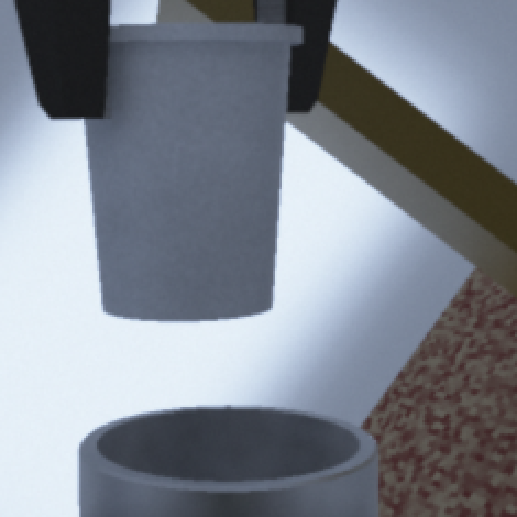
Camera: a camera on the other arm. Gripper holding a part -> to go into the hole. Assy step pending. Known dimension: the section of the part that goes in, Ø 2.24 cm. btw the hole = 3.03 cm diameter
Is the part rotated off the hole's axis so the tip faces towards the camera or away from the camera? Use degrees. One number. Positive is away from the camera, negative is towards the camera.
-1
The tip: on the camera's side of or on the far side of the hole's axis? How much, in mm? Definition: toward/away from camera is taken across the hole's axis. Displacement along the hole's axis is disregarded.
21.9 mm to the far side
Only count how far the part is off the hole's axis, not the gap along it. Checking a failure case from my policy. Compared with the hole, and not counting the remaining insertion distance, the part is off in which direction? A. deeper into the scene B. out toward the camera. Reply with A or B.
A
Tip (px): (187, 307)
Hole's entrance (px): (228, 441)
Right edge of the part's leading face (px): (272, 306)
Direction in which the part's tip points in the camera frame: [0.01, 1.00, 0.05]
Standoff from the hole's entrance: 11.8 mm
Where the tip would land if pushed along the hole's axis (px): (187, 395)
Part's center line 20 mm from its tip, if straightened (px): (187, 155)
